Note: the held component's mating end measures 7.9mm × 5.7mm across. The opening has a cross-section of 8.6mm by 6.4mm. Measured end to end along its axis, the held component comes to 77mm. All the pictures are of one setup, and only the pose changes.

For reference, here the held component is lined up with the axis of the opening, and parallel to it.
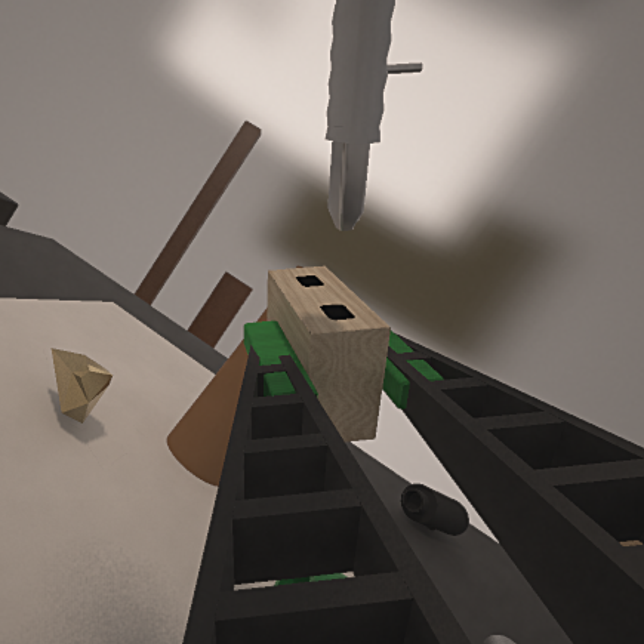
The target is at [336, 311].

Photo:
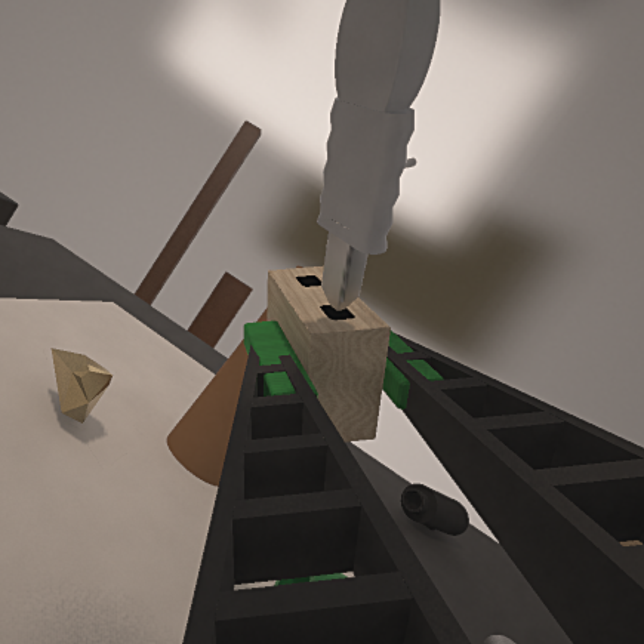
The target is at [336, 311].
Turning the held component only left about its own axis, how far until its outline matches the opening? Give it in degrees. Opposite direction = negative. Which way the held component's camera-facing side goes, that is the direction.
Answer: +17
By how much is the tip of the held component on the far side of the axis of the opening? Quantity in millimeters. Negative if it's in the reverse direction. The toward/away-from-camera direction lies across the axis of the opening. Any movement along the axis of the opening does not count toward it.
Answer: -3.5

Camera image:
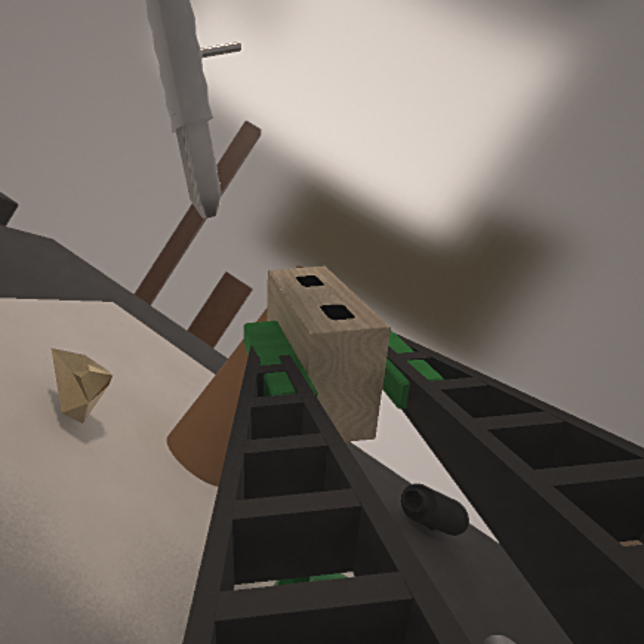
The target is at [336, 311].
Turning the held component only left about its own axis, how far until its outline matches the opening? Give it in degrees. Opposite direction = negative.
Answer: +9
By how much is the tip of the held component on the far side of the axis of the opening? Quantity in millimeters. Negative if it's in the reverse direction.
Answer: -8.4

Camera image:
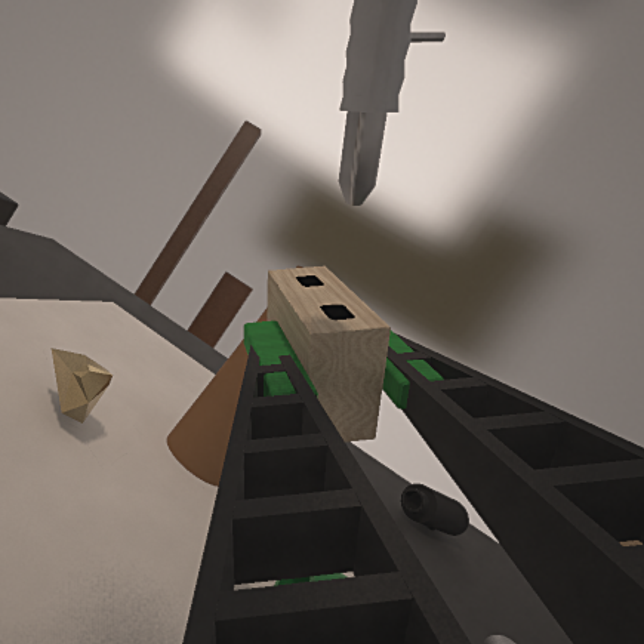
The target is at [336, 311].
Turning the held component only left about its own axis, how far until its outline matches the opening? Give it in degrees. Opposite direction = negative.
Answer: 0
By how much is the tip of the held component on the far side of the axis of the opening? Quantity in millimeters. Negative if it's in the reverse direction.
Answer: +0.7

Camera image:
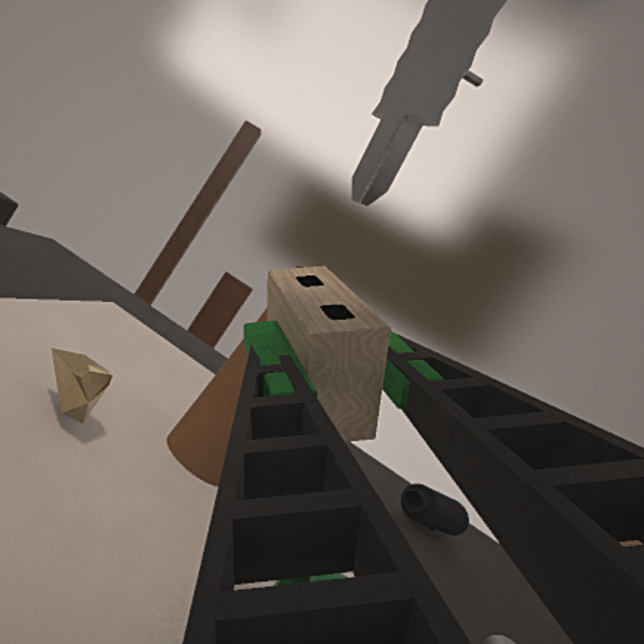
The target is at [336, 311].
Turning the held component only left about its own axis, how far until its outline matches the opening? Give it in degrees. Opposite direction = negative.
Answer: +9
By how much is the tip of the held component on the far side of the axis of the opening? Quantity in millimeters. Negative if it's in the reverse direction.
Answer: +3.1
